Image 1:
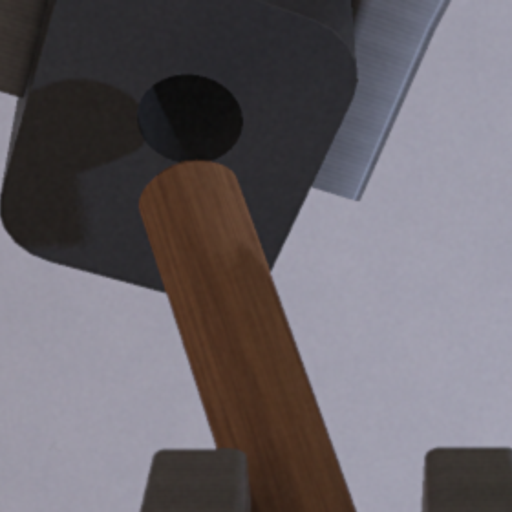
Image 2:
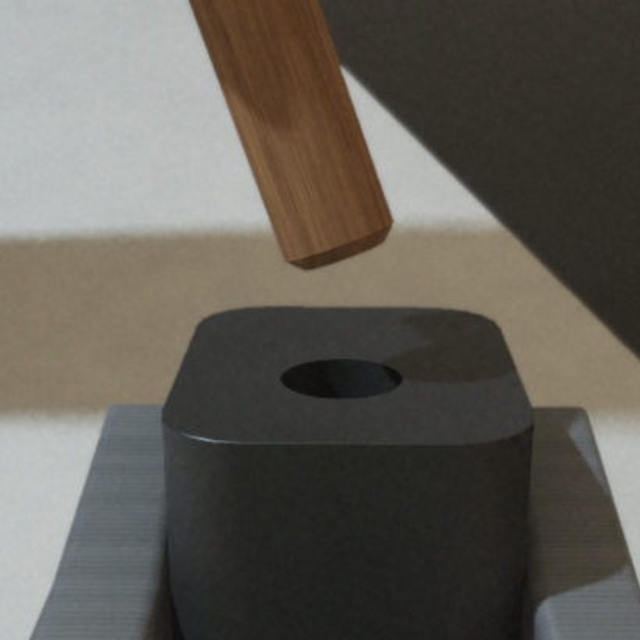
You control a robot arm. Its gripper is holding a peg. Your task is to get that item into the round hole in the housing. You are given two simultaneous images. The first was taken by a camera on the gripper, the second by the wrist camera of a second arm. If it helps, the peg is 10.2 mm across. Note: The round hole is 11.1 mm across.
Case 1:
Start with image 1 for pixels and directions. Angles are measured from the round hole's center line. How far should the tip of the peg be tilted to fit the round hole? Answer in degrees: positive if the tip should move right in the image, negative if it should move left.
+17°
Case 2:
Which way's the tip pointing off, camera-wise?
Toward the camera.
